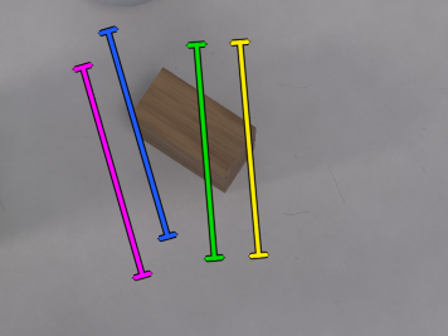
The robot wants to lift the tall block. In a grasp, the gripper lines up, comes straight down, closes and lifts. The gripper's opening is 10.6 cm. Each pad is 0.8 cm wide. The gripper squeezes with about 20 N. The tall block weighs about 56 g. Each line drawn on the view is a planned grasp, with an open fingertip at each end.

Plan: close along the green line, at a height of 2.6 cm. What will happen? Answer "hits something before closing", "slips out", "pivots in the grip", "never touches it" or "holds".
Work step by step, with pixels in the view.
Open fingertips: (196, 44) and (214, 258)
Way in: clear.
The fingers overlap it by 3.9 cm from their tips.
Width at the pads: 4.2 cm
Once gripped, the pads press on it about 5° from head-on.
Weight: about 56 g
Center of mass: (195, 132), 0.5 cm horizontally from the middle of where it's gripped
The pads can hold that.
Answer: holds
